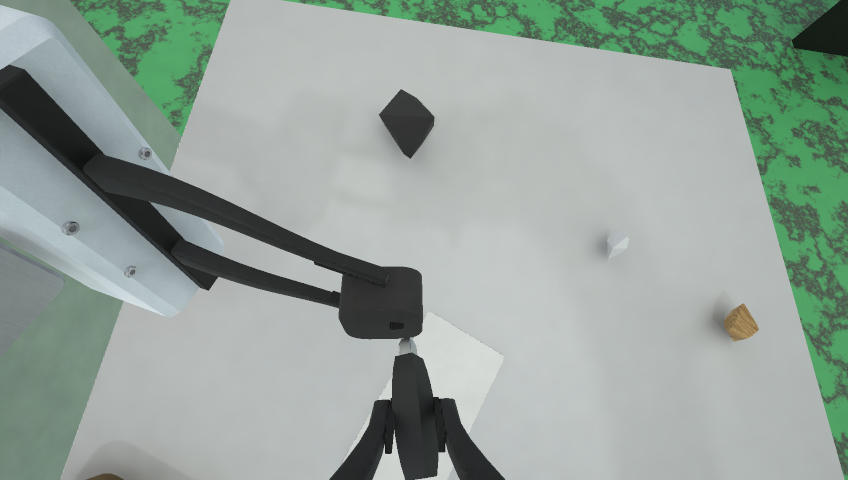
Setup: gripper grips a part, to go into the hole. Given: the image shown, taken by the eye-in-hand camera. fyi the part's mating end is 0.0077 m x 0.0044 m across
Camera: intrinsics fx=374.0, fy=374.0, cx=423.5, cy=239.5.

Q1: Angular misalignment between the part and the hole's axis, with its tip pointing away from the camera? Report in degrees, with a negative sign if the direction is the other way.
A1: 1

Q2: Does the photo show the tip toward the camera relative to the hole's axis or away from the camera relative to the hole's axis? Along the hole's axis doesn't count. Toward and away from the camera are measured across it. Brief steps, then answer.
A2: Tip at (407, 340), hole at (396, 325)
Gap along the axis ≈ 5.9 mm
Pushed straight in, it lands at (407, 323)
Its miss has a component of 2.3 px toward the camera
Scale that way ≈ 0.93 px/mm
Offset = 2.3 / 0.93 = 2.5 mm
So: Toward

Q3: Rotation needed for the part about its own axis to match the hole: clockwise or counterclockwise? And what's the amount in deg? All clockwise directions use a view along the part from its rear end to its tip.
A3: Clockwise, 22°
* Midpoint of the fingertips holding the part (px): (414, 403)
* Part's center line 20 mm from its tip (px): (413, 401)
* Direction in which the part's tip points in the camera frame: [-0.12, -0.84, 0.53]
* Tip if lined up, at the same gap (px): (396, 342)
